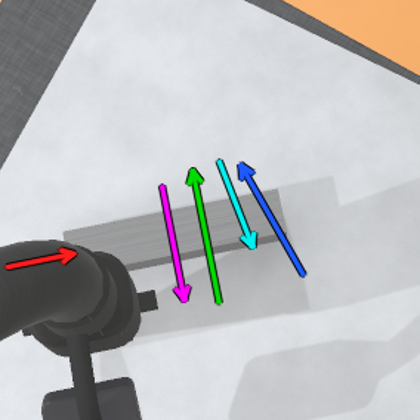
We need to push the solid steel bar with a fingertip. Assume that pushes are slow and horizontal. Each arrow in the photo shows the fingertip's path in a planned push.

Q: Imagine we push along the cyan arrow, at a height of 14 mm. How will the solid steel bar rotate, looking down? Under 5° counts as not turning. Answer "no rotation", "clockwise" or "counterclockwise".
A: clockwise
